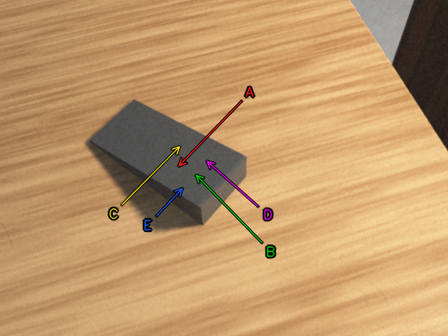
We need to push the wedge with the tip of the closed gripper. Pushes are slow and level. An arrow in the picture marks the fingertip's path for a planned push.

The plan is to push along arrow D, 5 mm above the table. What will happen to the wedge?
It slides, and turns counterclockwise by about 20° (seen from above).
